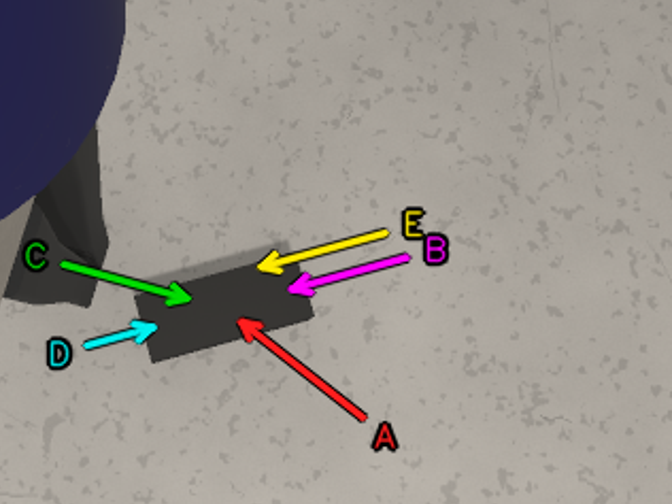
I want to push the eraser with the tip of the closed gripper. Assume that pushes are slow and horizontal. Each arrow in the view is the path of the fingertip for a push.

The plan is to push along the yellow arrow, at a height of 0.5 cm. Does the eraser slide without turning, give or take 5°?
No
